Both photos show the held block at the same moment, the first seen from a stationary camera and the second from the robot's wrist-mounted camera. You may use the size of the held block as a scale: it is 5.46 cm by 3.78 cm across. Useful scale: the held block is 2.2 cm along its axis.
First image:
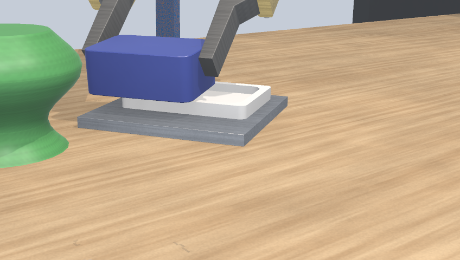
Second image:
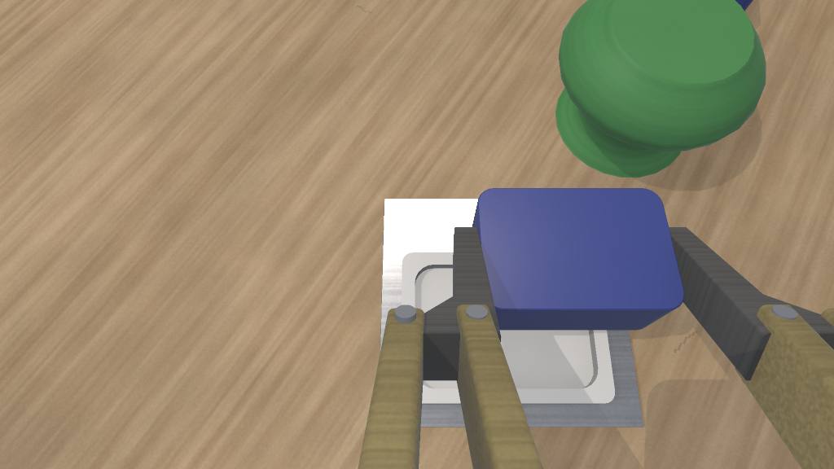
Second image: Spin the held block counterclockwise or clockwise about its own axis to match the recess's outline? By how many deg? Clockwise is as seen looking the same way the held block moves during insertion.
0°
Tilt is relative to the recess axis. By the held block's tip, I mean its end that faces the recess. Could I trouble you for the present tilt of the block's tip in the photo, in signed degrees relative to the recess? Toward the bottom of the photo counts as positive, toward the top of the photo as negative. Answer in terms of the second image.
+4°
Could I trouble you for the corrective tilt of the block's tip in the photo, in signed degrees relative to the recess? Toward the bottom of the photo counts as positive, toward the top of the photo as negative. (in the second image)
-4°
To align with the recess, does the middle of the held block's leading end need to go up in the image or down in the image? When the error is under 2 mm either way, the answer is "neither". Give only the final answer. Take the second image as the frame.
Down
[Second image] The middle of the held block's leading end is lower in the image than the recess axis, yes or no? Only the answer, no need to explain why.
No
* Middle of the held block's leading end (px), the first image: [153, 88]
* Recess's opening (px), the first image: [198, 90]
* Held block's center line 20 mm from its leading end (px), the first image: [150, 48]
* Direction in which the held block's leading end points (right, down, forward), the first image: [0.02, 0.94, 0.35]
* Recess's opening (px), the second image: [503, 323]
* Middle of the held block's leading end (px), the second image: [557, 272]
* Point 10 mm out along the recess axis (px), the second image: [508, 317]
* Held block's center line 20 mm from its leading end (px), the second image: [575, 247]
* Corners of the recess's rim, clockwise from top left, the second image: [414, 264], [585, 264], [600, 388], [414, 388]
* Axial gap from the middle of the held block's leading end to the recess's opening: 3.0 mm
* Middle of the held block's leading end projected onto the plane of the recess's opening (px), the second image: [554, 275]
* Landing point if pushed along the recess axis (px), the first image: [153, 93]
